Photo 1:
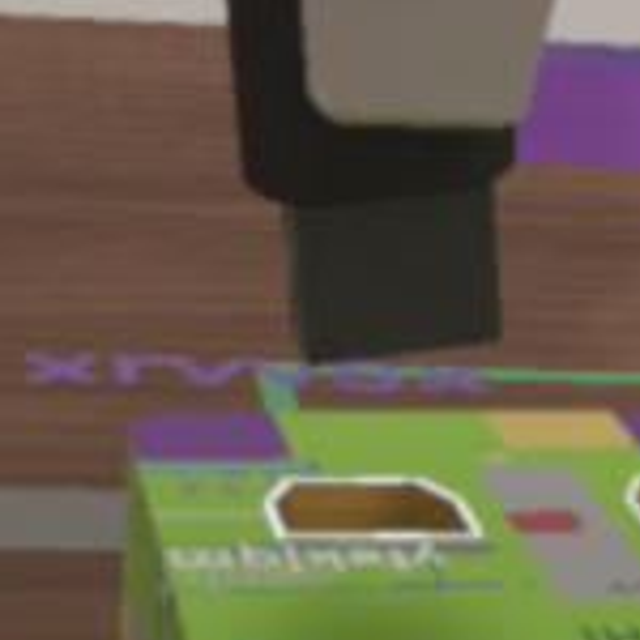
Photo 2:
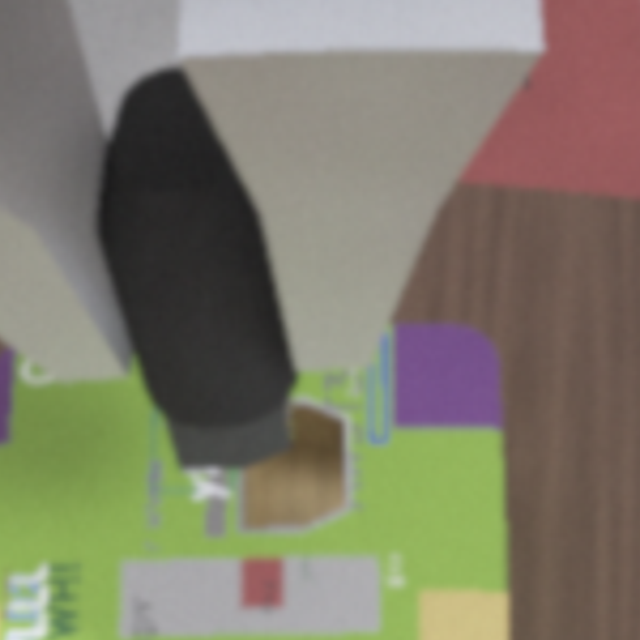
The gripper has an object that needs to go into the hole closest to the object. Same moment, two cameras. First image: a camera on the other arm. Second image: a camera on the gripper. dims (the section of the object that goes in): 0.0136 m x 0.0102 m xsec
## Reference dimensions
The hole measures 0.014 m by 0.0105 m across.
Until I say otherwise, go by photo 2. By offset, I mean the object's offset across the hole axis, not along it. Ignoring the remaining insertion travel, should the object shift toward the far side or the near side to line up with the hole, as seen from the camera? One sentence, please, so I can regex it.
It should shift toward the near side.
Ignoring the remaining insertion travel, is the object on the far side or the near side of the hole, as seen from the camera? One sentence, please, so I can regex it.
It is on the far side.
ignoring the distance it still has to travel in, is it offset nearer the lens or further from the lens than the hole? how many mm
further from the lens, 1.0 mm
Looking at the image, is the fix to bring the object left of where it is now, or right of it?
The fix is to bring it right.
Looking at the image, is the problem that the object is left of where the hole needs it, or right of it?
It's left of it.
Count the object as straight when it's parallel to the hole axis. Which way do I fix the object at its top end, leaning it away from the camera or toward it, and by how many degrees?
Toward the camera, 8°
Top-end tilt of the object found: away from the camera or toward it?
The top end is tilted 8° away from the camera.
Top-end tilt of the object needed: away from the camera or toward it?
The top end needs tilting 8° toward the camera.
